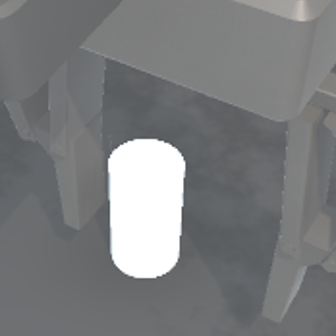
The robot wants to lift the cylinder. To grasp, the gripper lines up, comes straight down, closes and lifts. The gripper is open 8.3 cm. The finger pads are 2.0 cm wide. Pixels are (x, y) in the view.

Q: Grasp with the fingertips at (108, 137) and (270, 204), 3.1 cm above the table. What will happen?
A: The fingers miss it, and close on air.
